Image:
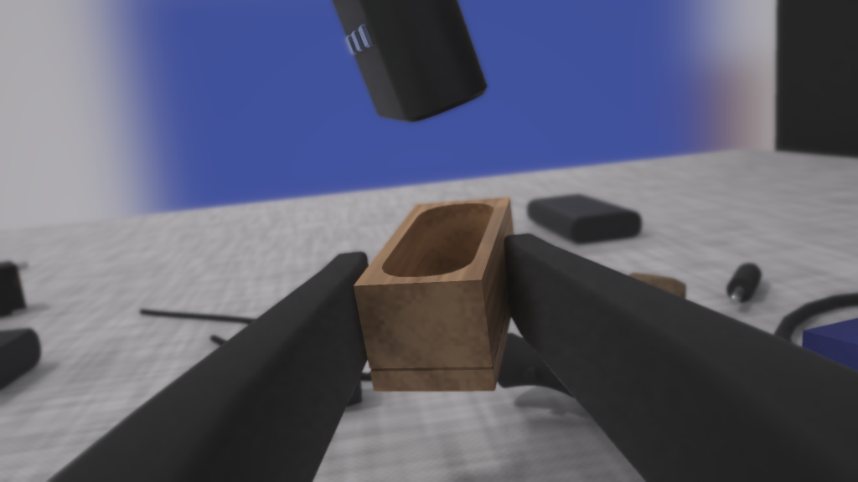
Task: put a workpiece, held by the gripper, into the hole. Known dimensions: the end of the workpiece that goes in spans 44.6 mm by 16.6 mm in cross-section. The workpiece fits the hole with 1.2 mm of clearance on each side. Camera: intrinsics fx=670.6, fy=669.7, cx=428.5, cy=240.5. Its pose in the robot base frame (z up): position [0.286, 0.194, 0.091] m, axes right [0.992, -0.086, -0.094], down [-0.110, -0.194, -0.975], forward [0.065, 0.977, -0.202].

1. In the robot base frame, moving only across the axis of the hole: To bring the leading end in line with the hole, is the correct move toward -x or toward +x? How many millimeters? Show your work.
Move to the right ≈ -0.7 mm, along [1.00, -0.08, 0.05]
Move further from the camera ≈ 2.4 mm, along [0.07, 0.99, 0.13]
x: -0.7 × 1.0 + 2.4 × 0.07 = -0.5 mm
=> -x, 0.5 mm

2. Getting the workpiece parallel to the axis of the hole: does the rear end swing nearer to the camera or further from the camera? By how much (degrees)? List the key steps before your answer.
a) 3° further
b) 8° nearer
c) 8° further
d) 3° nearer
If it were straight, the workpiece would be seen about 82° from end-on
It's seen about 85° from end-on
Its rear end leans 85 - 82 = 3° further from the camera, so its leading end points nearer to the camera
=> d

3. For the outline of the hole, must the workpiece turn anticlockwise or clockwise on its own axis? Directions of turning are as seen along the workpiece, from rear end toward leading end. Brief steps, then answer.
Across its leading end, its midline runs from [395, 119] to [460, 93]
Matched to the hole, that would run from [396, 117] to [461, 94]
So it's rolled about 27° anticlockwise
=> clockwise

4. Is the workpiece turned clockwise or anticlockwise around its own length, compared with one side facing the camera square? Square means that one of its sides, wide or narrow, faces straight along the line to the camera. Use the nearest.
anticlockwise

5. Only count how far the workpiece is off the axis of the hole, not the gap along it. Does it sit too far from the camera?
No.

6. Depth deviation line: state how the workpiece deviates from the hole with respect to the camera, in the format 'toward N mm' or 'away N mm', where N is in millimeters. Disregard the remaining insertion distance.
toward 2.4 mm

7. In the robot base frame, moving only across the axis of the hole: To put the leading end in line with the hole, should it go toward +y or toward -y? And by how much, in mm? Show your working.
Move to the right ≈ -0.7 mm, along [1.00, -0.08, 0.05]
Move further from the camera ≈ 2.4 mm, along [0.07, 0.99, 0.13]
y: -0.7 × -0.08 + 2.4 × 0.99 = 2.4 mm
=> +y, 2.4 mm

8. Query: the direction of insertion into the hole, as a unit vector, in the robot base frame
[0.06, 0.12, -0.99]

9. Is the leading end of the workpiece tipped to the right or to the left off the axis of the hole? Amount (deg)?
right, 13°

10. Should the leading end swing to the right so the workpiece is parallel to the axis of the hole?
no

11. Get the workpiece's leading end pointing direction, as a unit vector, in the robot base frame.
[0.27, 0.07, -0.96]

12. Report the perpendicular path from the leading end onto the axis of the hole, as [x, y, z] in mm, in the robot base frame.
[-0.6, 2.4, 0.3]
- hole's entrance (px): [442, 235]
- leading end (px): [428, 106]
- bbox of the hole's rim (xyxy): [382, 203, 492, 276]
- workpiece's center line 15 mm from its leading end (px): [401, 35]
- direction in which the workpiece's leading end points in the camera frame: [0.36, 0.89, 0.28]
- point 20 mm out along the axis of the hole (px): [430, 147]
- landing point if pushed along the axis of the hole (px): [446, 238]
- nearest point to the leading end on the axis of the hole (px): [424, 105]
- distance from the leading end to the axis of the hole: 2.5 mm
